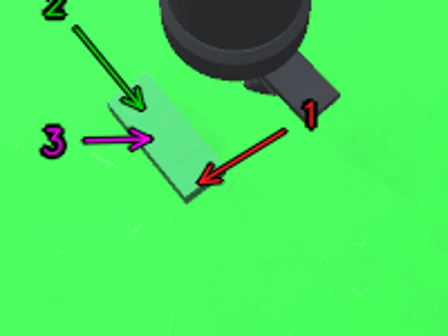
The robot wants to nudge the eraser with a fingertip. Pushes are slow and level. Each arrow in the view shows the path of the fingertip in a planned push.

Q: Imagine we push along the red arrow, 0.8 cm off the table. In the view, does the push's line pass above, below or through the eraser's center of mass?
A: Below it

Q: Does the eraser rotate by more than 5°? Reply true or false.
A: true
